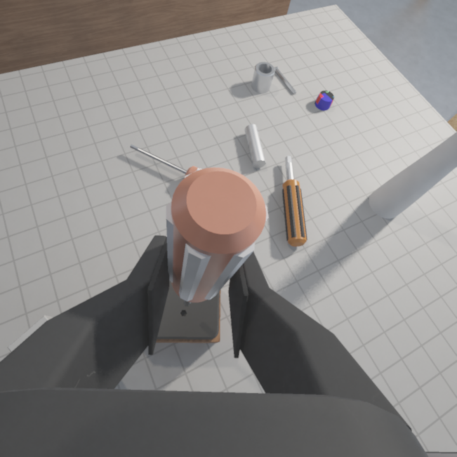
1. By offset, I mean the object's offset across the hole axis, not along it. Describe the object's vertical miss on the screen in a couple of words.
Too far up

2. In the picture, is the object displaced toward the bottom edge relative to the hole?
No

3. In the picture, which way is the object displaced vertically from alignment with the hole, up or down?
Up

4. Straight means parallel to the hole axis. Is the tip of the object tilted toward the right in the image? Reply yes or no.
no

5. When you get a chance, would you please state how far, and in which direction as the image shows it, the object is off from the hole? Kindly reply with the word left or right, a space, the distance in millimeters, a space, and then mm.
right 3 mm
